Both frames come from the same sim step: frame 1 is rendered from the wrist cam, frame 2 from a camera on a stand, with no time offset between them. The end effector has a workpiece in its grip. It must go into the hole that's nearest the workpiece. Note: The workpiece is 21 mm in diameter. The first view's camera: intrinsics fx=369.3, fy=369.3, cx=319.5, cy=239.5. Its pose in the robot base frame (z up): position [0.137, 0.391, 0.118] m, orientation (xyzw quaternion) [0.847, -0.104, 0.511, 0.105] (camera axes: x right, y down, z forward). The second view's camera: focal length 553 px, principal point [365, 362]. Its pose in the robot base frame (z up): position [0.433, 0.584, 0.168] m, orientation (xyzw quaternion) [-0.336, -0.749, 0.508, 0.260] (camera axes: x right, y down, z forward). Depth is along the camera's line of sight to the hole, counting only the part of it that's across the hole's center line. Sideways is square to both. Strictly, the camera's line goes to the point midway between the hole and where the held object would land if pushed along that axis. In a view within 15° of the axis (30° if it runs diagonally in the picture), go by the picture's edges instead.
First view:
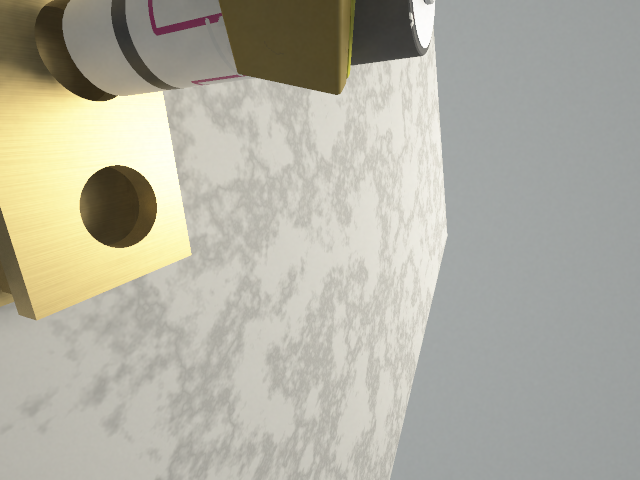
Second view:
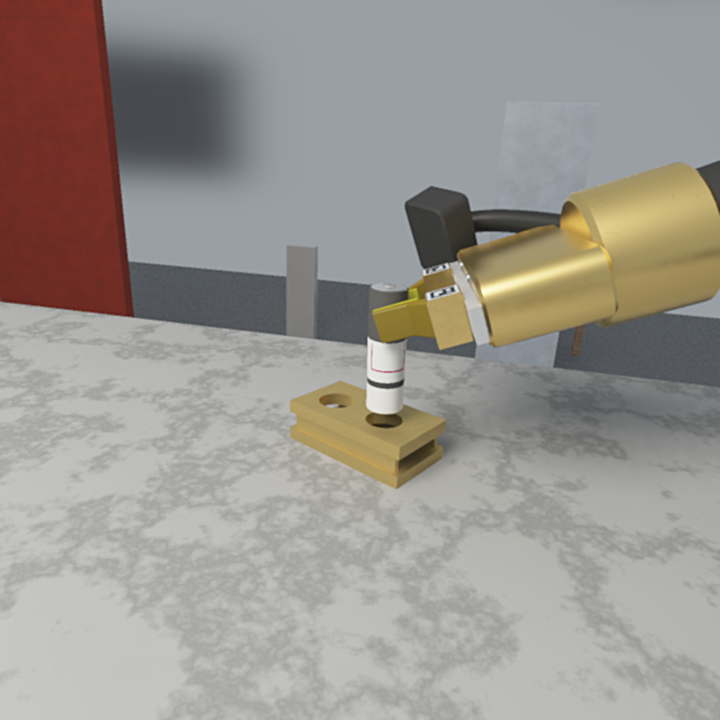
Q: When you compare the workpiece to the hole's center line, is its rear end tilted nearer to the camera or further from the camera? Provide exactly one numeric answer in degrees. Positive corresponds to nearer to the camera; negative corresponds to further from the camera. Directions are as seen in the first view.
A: -1.2
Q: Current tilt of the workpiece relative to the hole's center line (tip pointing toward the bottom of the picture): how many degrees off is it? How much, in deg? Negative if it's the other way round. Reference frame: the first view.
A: -1.2
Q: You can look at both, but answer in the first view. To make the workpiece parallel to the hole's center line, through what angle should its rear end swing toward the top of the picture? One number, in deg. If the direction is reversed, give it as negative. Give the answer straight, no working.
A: +1.2
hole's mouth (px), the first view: [87, 52]
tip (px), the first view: [110, 46]
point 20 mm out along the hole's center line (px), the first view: [143, 37]
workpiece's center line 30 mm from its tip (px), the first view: [212, 23]
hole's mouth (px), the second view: [384, 419]
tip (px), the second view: [384, 406]
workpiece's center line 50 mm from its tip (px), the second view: [387, 323]
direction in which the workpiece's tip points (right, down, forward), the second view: [-0.02, 0.93, 0.36]
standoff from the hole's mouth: 9 mm
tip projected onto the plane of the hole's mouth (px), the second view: [383, 419]
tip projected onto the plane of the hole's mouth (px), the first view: [87, 52]
